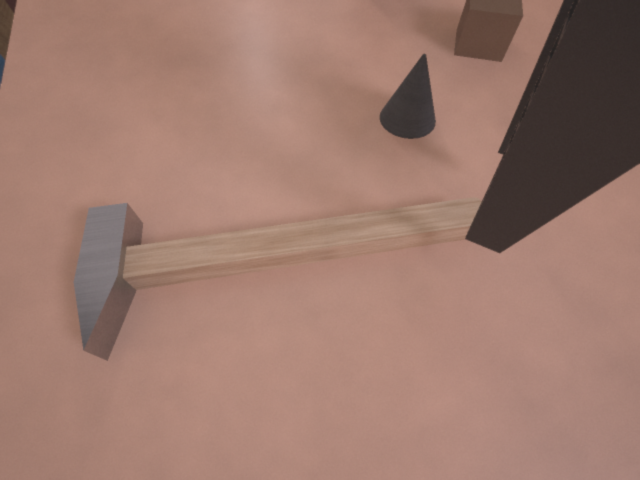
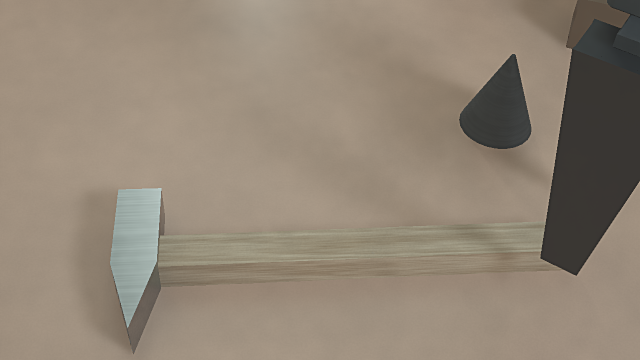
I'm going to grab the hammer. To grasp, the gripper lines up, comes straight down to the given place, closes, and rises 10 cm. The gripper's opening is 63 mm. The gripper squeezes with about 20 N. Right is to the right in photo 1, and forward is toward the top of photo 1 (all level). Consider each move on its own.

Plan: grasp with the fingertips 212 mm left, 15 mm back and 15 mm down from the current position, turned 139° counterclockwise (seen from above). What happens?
It's held firmly, and lifts cleanly.

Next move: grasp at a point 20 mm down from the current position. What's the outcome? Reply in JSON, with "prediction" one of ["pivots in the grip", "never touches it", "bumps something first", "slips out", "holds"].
{"prediction": "slips out"}

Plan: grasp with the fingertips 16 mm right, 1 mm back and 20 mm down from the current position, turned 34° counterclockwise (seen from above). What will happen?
The fingers miss it, and close on air.

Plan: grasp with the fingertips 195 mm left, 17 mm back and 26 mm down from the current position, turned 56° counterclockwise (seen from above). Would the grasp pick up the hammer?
Yes.

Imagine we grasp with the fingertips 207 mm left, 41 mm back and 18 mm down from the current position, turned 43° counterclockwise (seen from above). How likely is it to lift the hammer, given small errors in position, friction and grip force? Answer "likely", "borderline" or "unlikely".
unlikely

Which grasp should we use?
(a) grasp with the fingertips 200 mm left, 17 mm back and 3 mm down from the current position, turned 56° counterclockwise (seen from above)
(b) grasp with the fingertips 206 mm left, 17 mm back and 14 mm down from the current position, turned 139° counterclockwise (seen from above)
(b)

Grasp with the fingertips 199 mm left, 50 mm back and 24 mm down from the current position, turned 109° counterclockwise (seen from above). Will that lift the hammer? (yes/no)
yes

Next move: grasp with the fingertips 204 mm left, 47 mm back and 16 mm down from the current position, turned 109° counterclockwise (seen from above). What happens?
It's held firmly, and lifts cleanly.

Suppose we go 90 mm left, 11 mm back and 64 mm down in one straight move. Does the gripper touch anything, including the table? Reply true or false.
true

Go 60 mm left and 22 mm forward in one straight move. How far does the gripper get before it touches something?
All the way
